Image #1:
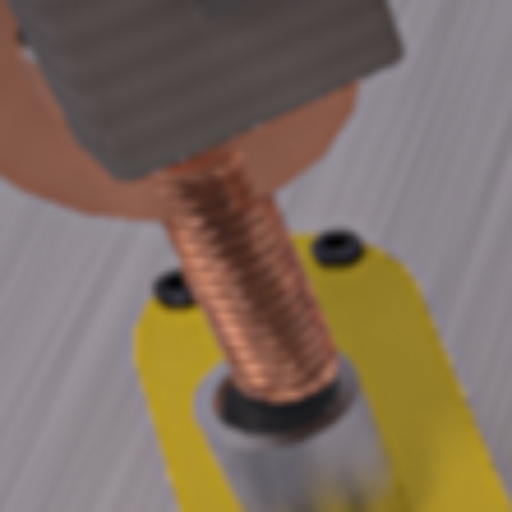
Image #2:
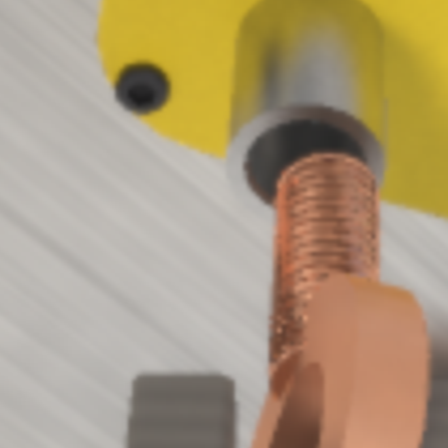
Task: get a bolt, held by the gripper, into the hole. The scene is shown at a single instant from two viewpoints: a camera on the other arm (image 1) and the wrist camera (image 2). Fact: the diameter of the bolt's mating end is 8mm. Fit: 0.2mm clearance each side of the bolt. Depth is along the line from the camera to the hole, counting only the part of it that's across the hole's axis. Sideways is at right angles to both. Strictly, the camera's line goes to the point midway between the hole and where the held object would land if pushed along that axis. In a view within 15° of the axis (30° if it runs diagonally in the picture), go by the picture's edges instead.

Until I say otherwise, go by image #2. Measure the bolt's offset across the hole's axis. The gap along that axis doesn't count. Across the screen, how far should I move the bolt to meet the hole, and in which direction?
1.8 mm to the left
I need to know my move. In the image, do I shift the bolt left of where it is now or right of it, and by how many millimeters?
Left of it, 1.8 mm
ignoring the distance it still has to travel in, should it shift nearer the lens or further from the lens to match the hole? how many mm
nearer the lens, 2.0 mm
